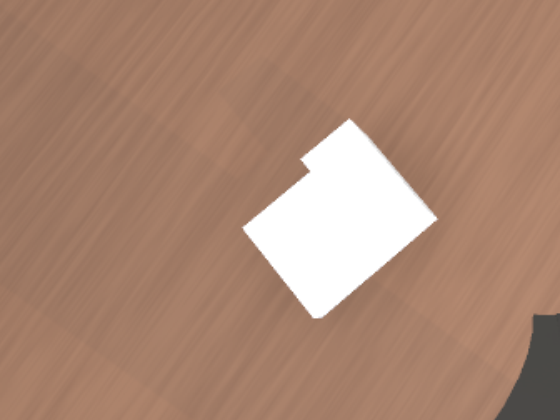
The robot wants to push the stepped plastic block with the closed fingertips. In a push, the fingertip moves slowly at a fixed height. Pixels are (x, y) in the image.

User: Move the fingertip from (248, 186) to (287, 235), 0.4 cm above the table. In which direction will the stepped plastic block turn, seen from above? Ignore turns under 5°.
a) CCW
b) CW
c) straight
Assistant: a
